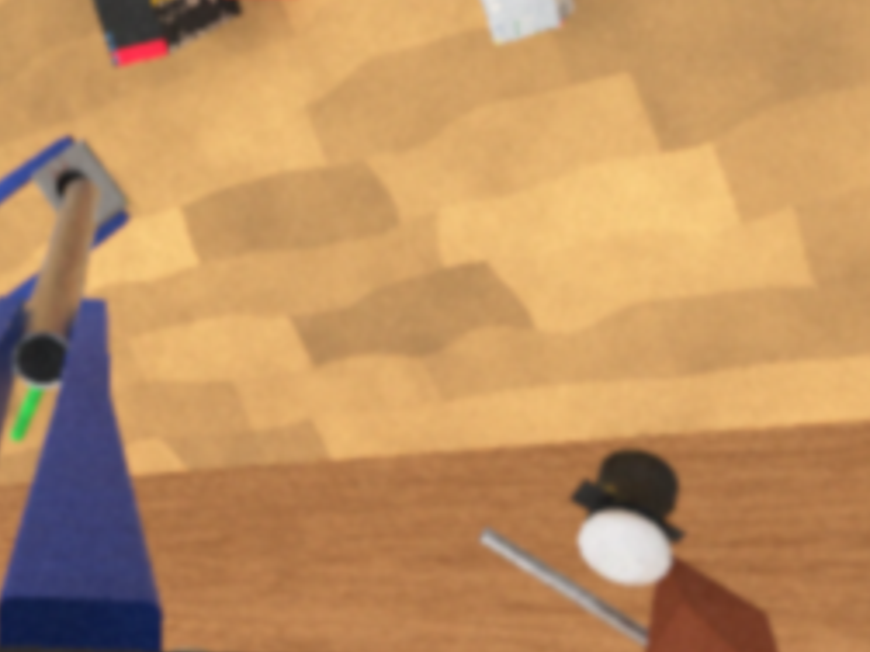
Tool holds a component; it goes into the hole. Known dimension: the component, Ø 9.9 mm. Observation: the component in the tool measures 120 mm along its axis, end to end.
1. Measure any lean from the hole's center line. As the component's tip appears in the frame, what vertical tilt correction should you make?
Tip tilted down
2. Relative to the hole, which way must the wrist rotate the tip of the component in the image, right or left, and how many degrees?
Left, 3 degrees
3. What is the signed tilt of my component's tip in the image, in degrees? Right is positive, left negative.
3°
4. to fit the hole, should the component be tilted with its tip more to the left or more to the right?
left
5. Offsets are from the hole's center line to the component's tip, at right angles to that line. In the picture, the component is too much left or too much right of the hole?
Too much right
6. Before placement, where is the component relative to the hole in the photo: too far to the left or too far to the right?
It's too far to the right.
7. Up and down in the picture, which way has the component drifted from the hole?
Down
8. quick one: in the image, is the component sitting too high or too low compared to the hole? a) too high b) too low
b
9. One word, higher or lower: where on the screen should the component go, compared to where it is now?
higher
